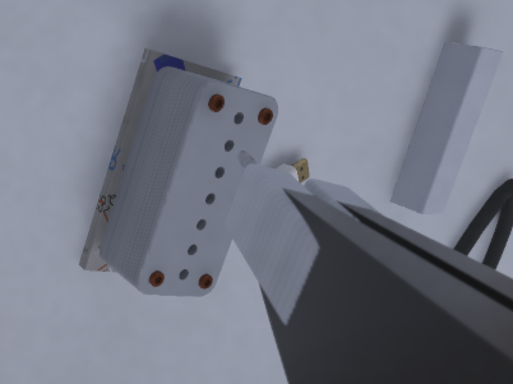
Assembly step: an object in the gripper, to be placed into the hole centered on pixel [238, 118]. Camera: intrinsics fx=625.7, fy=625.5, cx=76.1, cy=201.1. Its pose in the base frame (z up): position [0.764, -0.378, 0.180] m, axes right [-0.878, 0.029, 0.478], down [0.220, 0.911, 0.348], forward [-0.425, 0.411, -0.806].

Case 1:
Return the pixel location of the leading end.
(242, 156)

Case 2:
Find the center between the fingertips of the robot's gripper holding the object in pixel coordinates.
(286, 208)

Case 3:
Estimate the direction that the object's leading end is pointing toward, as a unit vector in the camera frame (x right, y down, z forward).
[-0.01, -0.35, 0.94]

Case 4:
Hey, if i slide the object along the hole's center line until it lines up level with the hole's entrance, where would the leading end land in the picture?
(212, 143)

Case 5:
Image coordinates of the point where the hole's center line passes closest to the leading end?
(270, 129)

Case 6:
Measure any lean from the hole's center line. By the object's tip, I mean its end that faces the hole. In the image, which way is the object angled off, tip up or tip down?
Tip up

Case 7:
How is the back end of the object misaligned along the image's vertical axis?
Tilted down

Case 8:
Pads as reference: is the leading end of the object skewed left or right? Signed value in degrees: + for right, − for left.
0

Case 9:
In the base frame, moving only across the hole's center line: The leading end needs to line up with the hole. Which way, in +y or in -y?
-y

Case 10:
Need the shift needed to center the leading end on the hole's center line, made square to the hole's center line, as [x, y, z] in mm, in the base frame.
[-8.4, -5.5, 0.0]

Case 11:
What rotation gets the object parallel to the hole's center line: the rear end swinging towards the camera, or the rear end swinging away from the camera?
Away

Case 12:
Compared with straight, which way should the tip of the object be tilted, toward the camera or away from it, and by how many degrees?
Toward the camera, 27°

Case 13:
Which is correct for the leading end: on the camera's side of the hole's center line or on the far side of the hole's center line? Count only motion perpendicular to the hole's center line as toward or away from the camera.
Camera's side

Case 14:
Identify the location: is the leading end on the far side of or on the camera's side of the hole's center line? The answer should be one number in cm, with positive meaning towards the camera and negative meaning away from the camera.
0.5

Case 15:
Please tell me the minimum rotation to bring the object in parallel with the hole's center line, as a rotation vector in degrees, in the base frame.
[-4, -28, 0]

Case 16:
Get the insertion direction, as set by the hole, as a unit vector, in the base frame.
[0.00, 0.00, -1.00]
